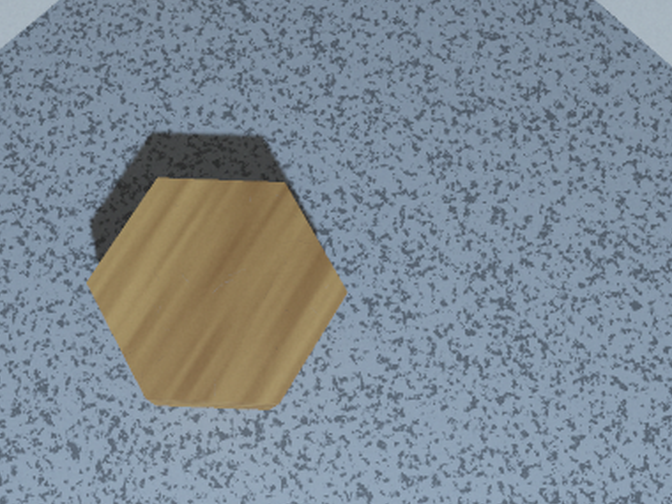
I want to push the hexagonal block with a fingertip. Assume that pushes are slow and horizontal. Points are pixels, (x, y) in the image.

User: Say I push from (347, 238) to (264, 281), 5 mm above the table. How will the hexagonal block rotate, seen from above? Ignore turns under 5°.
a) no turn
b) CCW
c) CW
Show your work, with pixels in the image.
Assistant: In the image, it goes mostly left.
The center of mass is at (216, 300). Projected to the push's height, it's at (216, 308).
The push's line passes through the center of mass.
Pushing left, through the center of mass, slides it with almost no turn.
Answer: a
